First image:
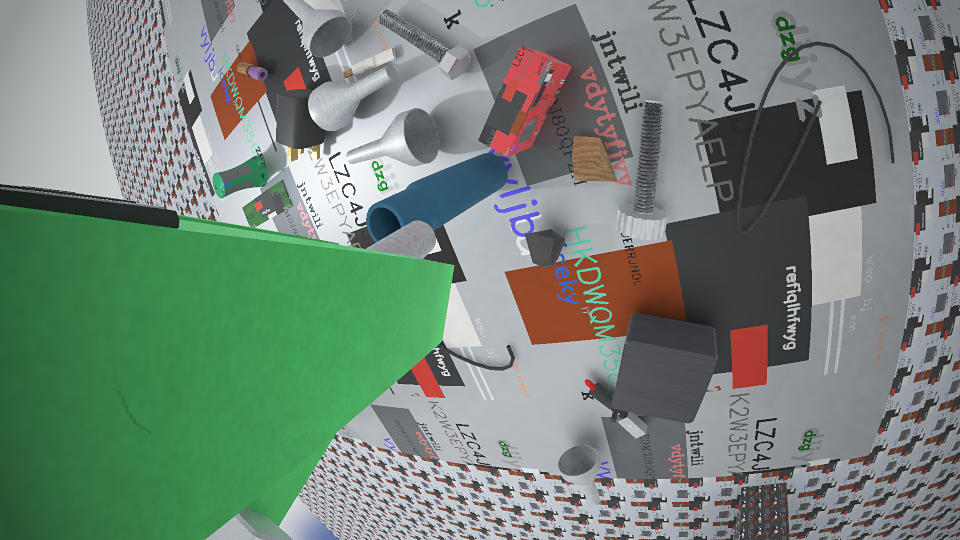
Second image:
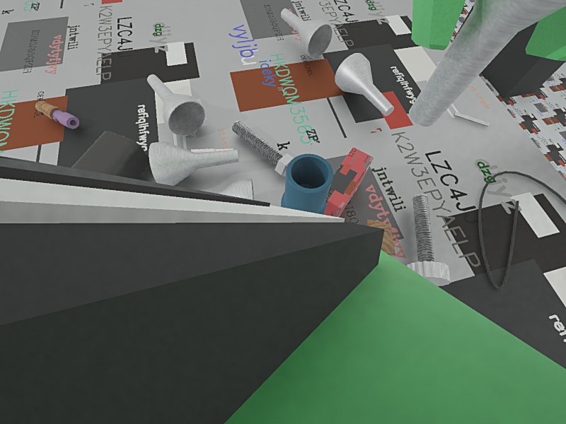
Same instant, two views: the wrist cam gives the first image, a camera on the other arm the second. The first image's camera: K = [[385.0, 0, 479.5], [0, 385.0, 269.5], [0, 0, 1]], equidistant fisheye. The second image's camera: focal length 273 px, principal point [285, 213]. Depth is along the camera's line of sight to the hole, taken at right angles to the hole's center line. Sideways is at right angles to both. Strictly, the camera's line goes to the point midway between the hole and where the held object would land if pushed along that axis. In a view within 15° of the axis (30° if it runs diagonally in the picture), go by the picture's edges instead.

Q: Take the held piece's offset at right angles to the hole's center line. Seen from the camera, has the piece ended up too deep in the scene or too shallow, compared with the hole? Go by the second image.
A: Too deep

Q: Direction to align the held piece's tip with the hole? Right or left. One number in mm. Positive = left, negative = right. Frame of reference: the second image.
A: 34.4

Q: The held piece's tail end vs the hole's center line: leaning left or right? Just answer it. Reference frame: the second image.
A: right

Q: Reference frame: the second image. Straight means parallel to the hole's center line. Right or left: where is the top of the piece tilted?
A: right
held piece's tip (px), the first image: [420, 237]
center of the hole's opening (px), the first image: [384, 227]
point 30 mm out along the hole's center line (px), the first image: [336, 254]
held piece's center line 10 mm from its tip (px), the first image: [403, 249]
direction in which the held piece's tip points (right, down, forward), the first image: [0.36, -0.43, 0.83]
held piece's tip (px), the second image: [422, 116]
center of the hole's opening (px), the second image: [309, 172]
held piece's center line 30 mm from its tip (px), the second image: [480, 40]
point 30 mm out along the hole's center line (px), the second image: [318, 126]
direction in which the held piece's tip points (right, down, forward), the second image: [-0.12, 0.43, 0.89]
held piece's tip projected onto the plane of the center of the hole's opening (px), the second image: [393, 161]
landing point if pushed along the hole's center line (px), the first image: [465, 208]
